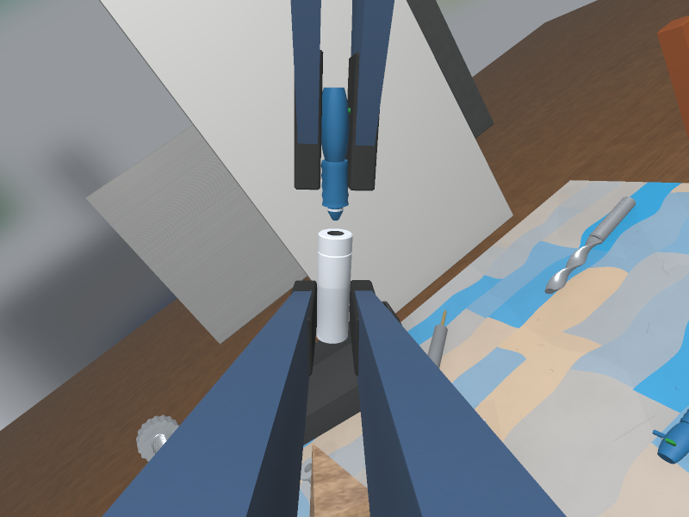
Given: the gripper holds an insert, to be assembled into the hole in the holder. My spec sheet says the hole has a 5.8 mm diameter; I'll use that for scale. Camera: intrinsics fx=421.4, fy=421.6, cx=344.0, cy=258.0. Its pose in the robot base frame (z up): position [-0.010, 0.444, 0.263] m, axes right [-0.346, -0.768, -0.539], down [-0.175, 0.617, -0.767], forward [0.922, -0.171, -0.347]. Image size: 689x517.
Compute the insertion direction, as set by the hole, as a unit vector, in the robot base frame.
[0.17, 0.55, -0.82]
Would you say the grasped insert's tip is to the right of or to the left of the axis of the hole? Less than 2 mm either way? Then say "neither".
neither
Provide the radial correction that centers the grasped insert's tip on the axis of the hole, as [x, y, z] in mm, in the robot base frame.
[0.0, -0.2, -0.1]
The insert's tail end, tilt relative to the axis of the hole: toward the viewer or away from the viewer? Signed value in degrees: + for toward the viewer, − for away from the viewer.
2
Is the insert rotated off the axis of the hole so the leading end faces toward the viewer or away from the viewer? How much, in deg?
away, 2 deg
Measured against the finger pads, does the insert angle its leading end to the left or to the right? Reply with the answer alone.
right
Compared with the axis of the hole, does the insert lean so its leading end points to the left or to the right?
right
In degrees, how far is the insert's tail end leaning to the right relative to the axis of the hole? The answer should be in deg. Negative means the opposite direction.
-3
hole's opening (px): (335, 233)
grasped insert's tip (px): (335, 219)
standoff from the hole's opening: 4.8 mm
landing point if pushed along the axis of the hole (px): (335, 233)
